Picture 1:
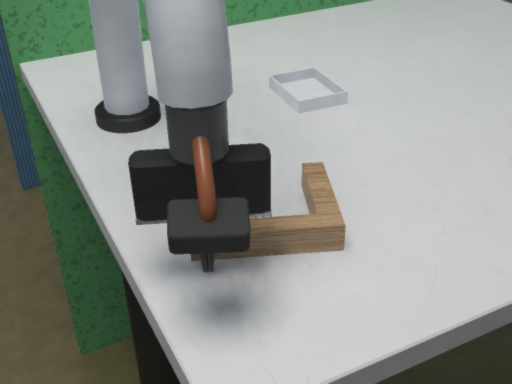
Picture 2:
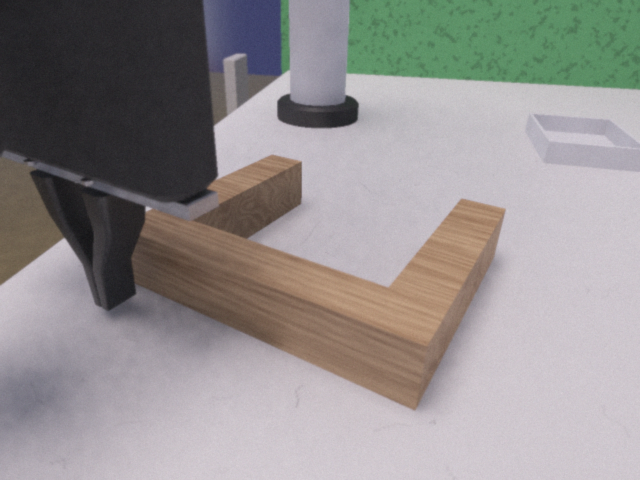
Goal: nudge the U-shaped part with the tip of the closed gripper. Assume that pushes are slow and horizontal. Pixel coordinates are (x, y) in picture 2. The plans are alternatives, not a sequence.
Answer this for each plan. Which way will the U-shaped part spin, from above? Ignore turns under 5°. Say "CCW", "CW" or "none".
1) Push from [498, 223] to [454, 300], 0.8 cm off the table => CW
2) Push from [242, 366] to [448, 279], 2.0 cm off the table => CCW
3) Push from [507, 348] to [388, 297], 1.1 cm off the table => none
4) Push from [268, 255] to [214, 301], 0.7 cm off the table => CCW
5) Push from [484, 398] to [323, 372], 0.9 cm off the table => CW
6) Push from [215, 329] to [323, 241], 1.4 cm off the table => none
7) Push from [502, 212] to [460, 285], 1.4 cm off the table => CW
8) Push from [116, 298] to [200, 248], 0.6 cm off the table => CW
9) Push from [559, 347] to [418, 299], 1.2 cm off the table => none
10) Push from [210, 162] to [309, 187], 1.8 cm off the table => CW
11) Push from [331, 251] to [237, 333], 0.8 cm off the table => none
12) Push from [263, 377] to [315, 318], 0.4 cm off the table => CCW
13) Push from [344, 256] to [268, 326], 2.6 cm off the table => CW
